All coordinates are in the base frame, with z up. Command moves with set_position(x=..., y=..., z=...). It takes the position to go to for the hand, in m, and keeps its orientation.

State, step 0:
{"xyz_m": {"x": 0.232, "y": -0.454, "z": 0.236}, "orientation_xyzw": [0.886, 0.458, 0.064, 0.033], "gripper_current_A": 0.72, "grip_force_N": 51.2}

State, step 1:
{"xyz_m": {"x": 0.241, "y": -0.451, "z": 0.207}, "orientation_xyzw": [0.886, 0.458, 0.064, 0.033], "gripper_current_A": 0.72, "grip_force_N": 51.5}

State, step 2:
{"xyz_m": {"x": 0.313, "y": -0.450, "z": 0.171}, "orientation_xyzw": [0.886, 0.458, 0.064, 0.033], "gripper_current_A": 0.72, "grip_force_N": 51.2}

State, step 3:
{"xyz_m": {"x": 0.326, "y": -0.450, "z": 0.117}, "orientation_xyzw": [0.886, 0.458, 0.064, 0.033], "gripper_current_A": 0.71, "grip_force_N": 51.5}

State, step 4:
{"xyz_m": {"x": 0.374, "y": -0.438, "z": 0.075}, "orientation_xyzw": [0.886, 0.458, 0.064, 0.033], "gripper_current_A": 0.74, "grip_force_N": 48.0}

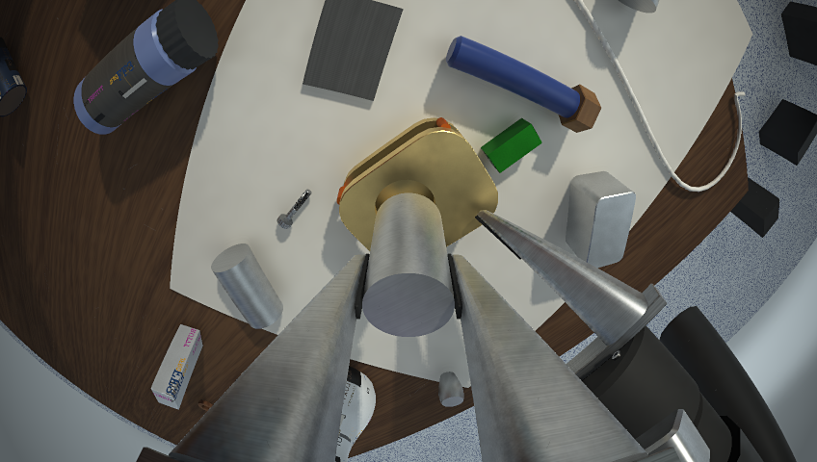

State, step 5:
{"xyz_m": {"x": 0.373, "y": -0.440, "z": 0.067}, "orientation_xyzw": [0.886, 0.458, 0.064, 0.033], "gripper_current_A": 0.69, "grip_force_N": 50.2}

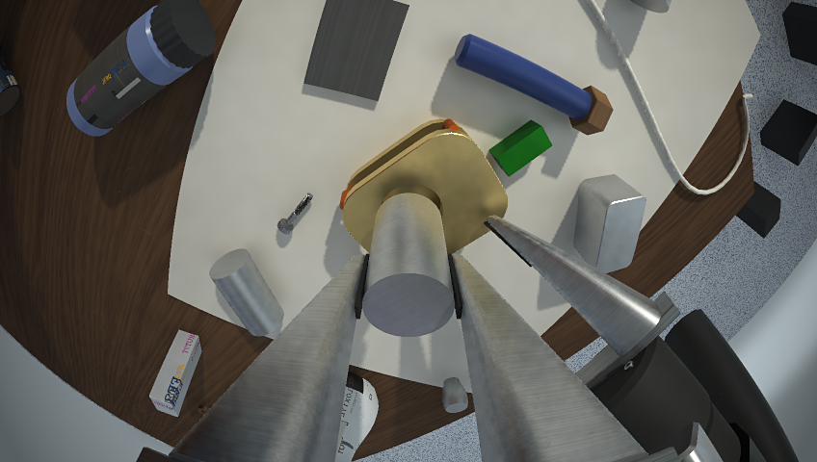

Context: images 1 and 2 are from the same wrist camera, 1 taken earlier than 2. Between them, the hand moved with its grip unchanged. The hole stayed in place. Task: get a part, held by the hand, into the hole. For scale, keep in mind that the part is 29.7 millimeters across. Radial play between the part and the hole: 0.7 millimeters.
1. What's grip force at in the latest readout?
50.2 N
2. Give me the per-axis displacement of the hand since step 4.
{"x": -0.001, "y": -0.002, "z": -0.008}
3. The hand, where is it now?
{"x": 0.373, "y": -0.440, "z": 0.067}
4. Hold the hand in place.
set_position(x=0.373, y=-0.440, z=0.067)
